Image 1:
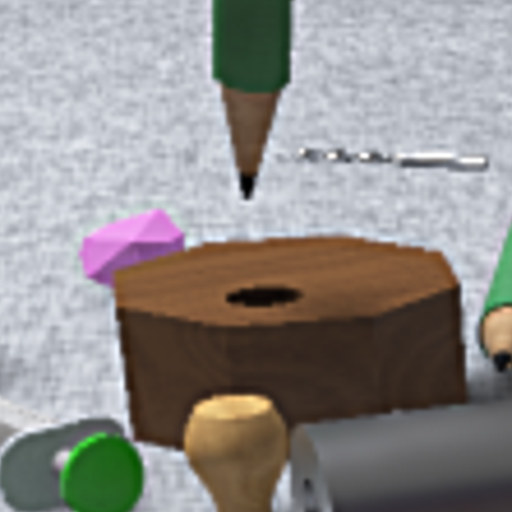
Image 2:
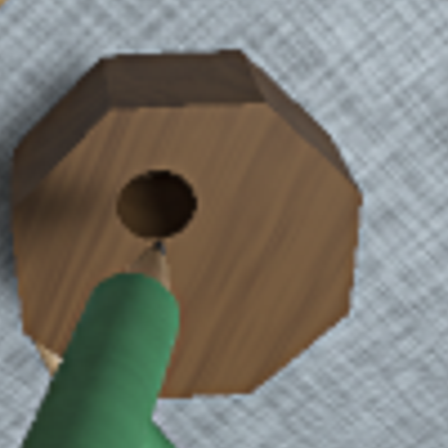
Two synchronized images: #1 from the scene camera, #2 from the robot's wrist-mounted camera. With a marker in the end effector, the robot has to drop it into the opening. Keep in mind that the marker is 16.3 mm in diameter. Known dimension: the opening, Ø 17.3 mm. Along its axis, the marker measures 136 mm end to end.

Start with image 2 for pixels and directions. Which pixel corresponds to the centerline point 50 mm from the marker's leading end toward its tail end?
[107, 383]

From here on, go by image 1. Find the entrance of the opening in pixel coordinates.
[264, 296]

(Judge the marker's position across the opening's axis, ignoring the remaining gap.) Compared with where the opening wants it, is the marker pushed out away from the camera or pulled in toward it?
Pulled in

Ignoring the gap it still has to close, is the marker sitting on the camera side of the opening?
Yes

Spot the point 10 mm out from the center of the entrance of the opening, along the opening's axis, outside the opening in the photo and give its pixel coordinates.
[259, 252]

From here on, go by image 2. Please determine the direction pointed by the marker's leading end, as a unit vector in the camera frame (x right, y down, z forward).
[0.25, -0.56, 0.79]

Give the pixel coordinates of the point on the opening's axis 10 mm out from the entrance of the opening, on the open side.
[161, 229]

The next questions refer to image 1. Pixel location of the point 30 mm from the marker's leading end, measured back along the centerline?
[251, 67]

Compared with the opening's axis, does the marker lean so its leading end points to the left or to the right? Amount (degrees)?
left, 7 deg

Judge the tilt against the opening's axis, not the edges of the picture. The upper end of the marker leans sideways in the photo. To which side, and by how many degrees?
Right, 7°

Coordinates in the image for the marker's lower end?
[246, 198]

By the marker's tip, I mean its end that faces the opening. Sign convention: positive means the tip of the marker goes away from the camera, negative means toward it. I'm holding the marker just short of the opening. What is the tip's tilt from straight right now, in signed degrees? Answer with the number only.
14

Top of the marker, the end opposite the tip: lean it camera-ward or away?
Away

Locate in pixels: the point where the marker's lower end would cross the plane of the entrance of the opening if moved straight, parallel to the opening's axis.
[257, 301]

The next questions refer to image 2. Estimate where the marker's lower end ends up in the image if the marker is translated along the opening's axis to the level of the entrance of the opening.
[149, 189]

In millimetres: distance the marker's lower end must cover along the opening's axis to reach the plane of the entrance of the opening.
23 mm

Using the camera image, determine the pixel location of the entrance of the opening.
[156, 205]

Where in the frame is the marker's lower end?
[159, 244]
